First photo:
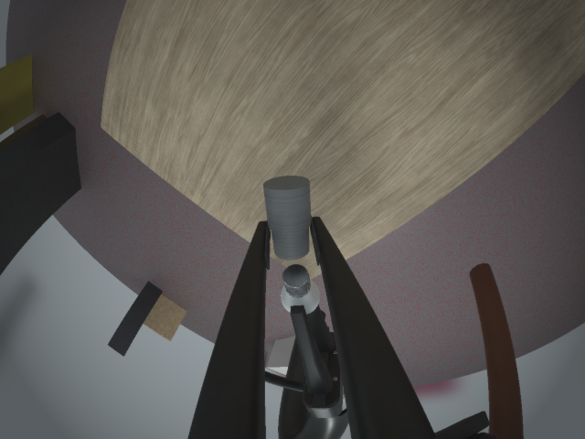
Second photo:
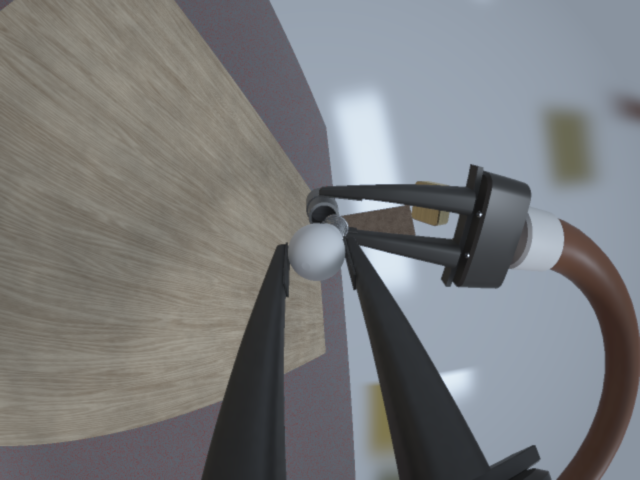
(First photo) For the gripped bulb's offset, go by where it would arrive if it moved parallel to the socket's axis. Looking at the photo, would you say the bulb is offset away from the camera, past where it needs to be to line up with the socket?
No
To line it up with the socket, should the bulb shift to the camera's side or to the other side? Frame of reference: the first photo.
the other side
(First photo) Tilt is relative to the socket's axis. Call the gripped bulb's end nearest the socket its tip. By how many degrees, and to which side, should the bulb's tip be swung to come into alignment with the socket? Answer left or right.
4 degrees, right
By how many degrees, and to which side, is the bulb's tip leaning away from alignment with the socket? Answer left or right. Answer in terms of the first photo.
4 degrees, left
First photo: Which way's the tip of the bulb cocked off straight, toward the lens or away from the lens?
Toward
